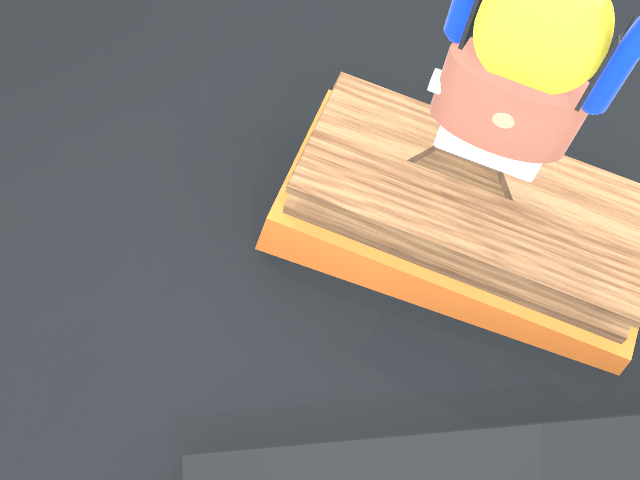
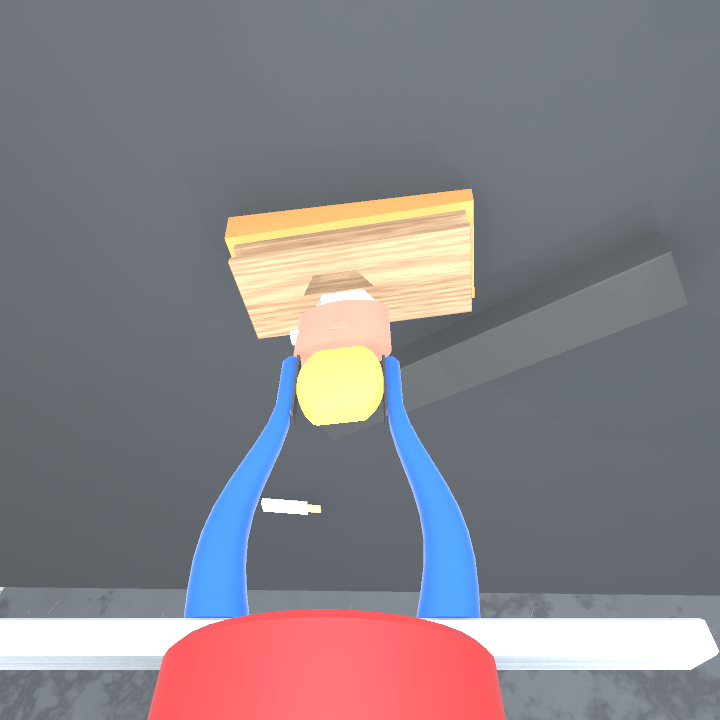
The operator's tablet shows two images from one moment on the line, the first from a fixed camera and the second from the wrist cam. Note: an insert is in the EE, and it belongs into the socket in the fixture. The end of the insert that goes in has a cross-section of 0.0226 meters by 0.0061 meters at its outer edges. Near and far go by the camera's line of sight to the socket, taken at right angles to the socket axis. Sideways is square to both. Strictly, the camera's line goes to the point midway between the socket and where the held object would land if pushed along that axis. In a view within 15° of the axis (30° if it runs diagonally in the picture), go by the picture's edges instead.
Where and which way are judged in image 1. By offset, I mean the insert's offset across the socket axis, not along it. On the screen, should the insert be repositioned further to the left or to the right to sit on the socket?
It should be repositioned further to the left.

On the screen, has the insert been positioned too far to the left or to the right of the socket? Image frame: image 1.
It has been positioned too far to the right.

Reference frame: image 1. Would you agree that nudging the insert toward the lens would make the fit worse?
Yes

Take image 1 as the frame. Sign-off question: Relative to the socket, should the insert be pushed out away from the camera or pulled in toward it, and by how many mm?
Out away from the camera, 1.0 mm
